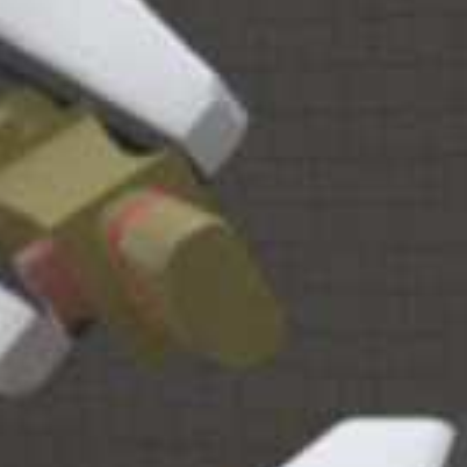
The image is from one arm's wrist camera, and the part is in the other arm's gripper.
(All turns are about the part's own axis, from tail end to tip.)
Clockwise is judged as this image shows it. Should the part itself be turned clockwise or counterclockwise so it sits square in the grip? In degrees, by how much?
counterclockwise, 17°
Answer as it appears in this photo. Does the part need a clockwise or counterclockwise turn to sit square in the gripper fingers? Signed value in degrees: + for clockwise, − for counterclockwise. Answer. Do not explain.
-17
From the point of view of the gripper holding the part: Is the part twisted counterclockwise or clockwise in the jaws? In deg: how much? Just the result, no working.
counterclockwise, 17°
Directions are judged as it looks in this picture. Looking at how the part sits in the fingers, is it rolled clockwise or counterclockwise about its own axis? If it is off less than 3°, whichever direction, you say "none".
clockwise
